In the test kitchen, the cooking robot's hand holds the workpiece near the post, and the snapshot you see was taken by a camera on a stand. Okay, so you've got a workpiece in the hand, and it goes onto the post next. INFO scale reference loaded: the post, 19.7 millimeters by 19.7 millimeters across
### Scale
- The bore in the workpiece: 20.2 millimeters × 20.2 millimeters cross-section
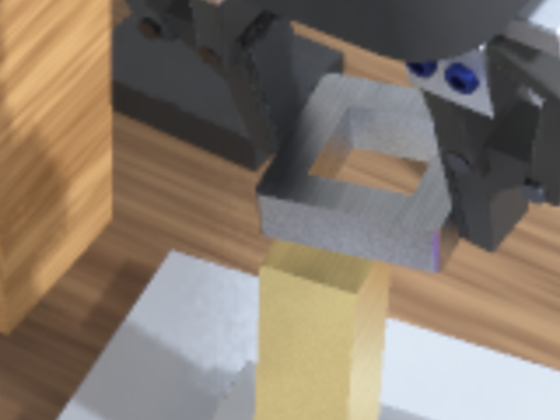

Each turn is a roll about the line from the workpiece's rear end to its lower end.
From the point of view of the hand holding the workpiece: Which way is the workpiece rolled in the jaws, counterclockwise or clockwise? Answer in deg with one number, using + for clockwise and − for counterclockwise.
-15
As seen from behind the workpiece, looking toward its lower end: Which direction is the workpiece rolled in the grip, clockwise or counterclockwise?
counterclockwise
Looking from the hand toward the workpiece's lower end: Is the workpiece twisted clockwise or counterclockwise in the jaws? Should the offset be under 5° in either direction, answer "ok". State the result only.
counterclockwise
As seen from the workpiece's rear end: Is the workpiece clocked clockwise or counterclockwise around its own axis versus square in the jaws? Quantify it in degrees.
counterclockwise, 15°
